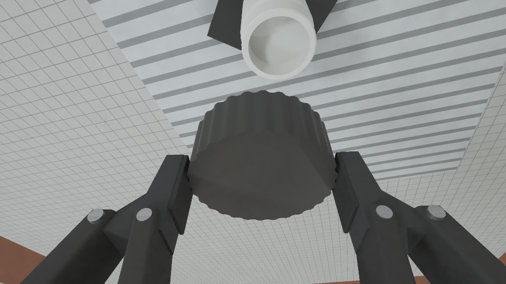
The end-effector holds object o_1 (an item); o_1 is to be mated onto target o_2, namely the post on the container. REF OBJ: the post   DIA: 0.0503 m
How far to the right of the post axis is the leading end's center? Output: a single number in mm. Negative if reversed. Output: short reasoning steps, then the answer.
Leading end at (261, 144), post at (278, 48)
Gap along the axis ≈ 85.2 mm
Pushed straight on, it lands at (258, 54)
Its miss has a component of 20.5 px to the left
Scale that way ≈ 1.49 px/mm
Offset = 20.5 / 1.49 = 13.8 mm
Final answer: -13.8

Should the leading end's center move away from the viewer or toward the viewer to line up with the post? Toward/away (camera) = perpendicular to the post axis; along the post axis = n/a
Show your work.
Leading end at (261, 144), post at (278, 48)
Gap along the axis ≈ 85.2 mm
Pushed straight on, it lands at (258, 54)
Its miss has a component of 3.6 px away from the viewer
Scale that way ≈ 1.4 px/mm
Offset = 3.6 / 1.4 = 2.6 mm
Final answer: Toward

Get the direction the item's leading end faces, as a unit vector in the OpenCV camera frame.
[0.00, -0.71, 0.70]
